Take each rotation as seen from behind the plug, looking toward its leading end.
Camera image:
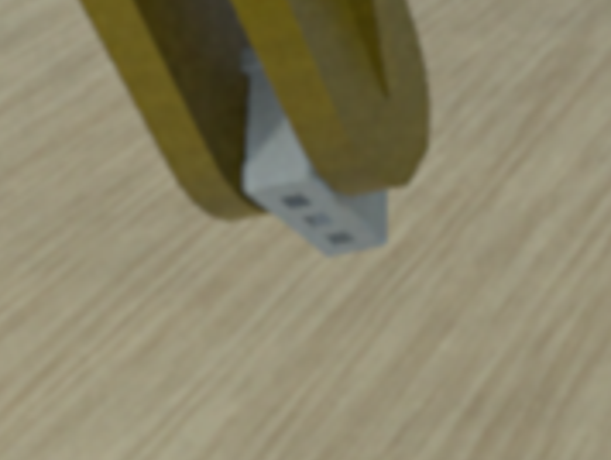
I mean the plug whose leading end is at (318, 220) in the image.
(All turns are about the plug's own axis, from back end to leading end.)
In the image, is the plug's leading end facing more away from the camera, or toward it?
toward
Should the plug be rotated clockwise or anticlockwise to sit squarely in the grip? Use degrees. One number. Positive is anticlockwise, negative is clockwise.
0
